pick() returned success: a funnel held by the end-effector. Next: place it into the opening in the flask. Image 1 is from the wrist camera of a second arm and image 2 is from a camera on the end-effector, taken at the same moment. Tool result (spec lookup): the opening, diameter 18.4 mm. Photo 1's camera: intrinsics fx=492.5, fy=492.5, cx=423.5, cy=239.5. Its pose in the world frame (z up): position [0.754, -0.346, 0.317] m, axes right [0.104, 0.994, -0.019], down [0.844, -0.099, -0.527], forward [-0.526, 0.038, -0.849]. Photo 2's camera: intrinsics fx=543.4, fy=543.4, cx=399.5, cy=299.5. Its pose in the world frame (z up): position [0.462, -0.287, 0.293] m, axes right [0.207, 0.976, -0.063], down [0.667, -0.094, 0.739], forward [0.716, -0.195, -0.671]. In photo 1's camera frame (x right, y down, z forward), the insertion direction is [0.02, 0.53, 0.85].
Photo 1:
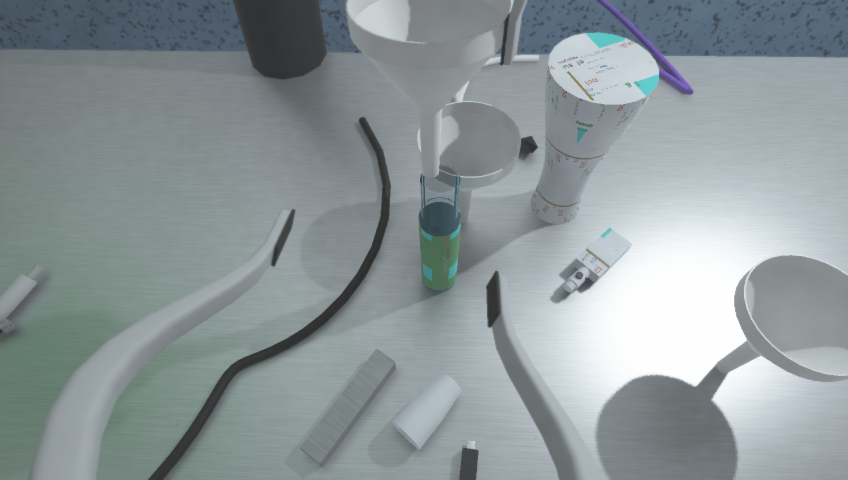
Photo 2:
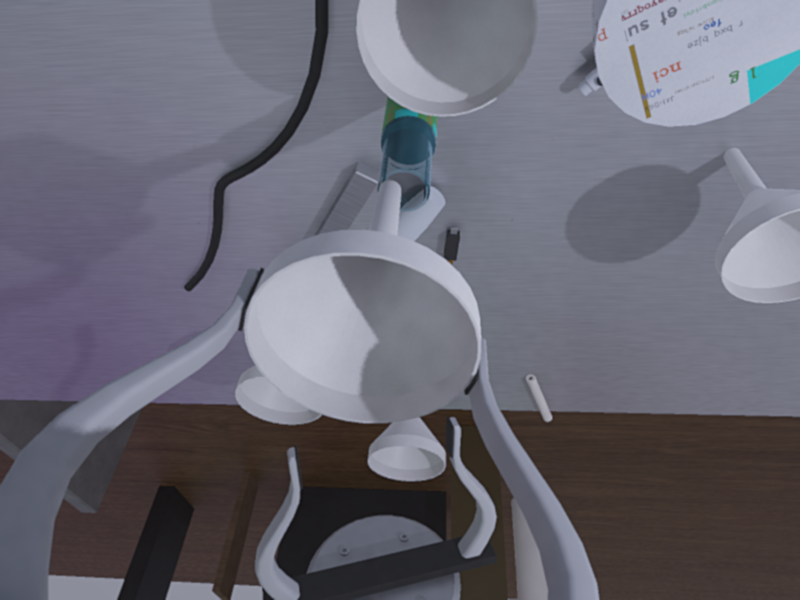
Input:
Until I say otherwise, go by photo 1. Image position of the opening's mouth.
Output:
[440, 178]

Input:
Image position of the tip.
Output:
[430, 172]

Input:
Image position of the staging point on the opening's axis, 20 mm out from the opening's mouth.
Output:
[440, 153]

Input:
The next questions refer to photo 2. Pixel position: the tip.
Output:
[390, 190]

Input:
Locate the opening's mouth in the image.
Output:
[403, 191]

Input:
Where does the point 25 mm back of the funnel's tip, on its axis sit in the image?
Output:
[384, 223]

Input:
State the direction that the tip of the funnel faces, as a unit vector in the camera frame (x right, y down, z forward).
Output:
[0.07, -0.64, 0.76]

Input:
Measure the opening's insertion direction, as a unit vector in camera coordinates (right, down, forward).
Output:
[0.06, -0.74, 0.67]

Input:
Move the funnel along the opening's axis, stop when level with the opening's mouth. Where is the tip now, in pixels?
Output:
[390, 186]

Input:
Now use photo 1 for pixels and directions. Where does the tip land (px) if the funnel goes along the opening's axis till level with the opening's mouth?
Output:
[430, 175]

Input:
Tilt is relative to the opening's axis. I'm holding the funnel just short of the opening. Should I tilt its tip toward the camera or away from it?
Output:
Away from the camera.

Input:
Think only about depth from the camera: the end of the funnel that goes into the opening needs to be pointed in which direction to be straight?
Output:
Away from the camera

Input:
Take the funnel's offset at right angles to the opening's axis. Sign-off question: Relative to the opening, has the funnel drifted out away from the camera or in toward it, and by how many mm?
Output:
Out away from the camera, 3 mm

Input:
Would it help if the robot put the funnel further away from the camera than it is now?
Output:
No

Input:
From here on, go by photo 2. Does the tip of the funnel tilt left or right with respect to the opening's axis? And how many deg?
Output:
1° right
